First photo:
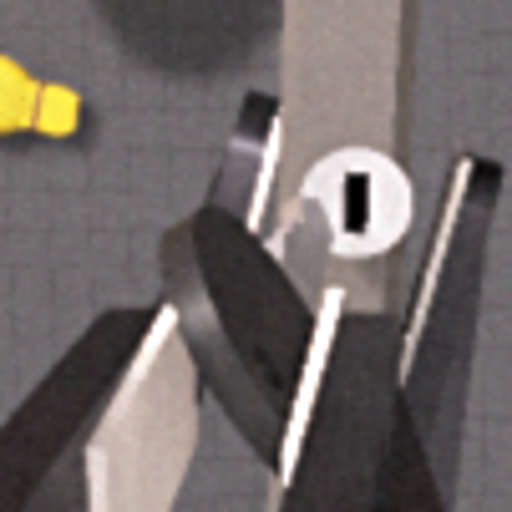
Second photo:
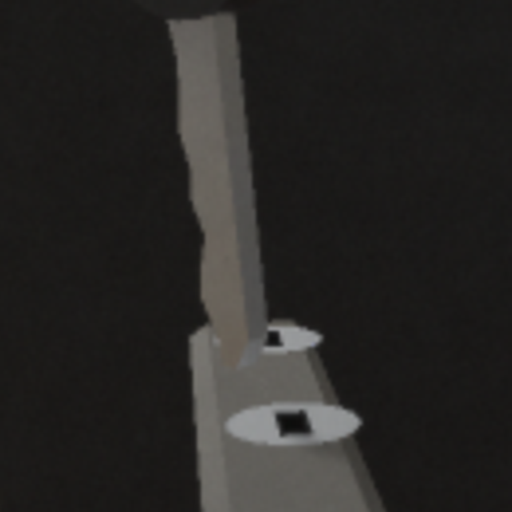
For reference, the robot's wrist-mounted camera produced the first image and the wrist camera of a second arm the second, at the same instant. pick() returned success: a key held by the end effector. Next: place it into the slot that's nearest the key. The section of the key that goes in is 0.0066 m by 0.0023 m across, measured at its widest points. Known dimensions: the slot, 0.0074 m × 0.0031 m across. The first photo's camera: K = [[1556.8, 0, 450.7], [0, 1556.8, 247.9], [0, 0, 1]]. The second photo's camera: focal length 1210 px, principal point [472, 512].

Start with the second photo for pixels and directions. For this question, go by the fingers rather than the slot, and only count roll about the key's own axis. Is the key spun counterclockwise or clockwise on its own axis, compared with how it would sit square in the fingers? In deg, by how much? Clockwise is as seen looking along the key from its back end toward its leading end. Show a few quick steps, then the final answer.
Across its leading end, its midline runs from [229, 367] to [249, 361]
Square in the fingers, that would run from [227, 365] to [251, 363]
So it's rolled about 32° counterclockwise
Answer: 32° counterclockwise

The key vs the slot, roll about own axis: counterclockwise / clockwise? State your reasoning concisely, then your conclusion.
Across its leading end, its midline runs from [229, 367] to [249, 361]
Matched to the slot, that would run from [227, 365] to [252, 363]
So it's rolled about 34° counterclockwise
Answer: Counterclockwise

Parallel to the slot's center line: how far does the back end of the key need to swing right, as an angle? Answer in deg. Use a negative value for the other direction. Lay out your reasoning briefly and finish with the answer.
Leading end at [239, 364]
20 mm back along its center line: [213, 141]
If it were straight, that would be at [227, 140]
The difference has a component of 13.7 px left
At about 11.78 px/mm, that's 13.7 / 11.78 = 1.2 mm
Its back end leans asin(1.2 / 20) = 3° that way, so its leading end points right
Answer: +3
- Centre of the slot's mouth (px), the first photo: [356, 203]
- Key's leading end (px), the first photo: [312, 208]
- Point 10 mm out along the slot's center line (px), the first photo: [354, 228]
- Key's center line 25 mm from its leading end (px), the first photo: [286, 280]
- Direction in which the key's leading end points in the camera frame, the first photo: [0.01, -0.30, 0.96]
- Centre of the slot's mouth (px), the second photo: [293, 423]
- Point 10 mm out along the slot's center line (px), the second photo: [289, 319]
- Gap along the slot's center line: 5.8 mm
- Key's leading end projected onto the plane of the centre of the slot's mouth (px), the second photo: [242, 423]
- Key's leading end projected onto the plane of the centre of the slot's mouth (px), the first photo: [315, 194]

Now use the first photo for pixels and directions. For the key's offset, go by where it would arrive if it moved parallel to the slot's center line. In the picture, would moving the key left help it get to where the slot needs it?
No

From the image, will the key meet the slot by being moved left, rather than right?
No
